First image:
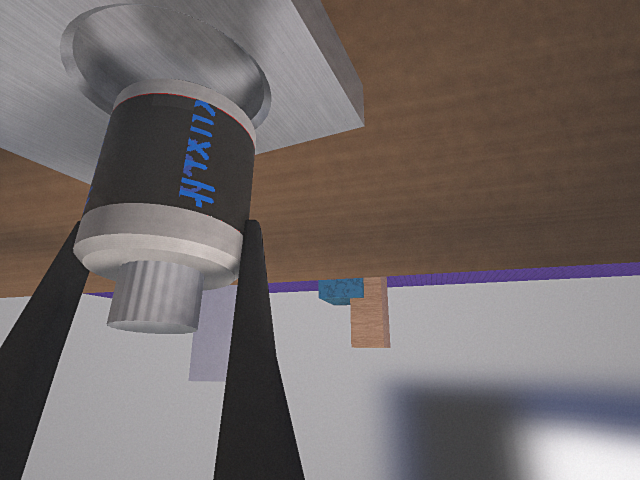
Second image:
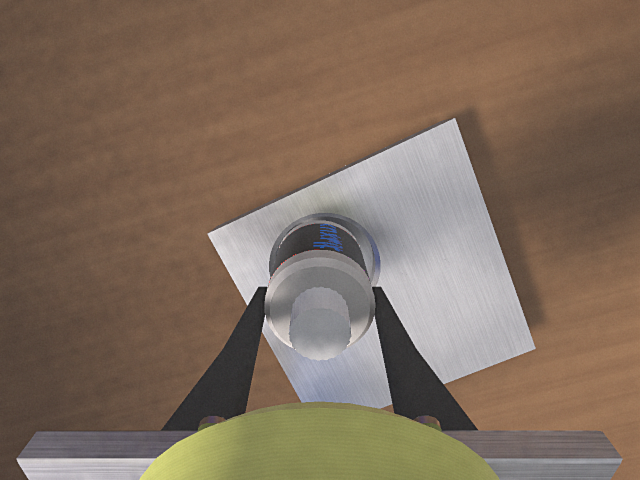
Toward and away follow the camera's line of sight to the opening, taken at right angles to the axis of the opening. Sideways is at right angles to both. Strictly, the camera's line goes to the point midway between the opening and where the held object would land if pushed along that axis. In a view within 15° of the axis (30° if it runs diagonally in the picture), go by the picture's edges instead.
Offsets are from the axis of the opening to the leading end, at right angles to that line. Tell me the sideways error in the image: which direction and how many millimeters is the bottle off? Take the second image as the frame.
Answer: Left, 2.2 mm

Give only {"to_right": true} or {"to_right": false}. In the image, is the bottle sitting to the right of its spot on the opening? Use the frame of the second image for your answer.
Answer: {"to_right": false}

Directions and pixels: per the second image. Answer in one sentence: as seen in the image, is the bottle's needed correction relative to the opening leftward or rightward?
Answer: Its needed correction is rightward.

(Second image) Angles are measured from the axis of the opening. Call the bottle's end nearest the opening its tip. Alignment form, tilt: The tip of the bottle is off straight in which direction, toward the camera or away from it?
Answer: The tip is off straight by 5° toward the camera.

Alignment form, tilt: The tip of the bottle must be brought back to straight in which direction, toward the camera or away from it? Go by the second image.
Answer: The tip must be brought back 5° away from the camera.

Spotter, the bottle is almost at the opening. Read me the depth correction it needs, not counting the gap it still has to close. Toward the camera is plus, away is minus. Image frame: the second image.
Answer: -6.0 mm
